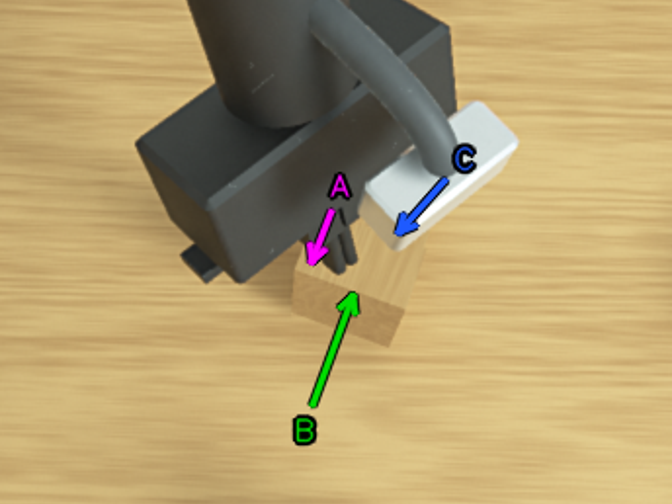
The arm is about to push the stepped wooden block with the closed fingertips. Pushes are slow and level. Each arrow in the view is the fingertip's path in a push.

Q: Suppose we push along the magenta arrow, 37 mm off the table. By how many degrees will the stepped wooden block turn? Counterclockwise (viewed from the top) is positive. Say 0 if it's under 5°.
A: 26
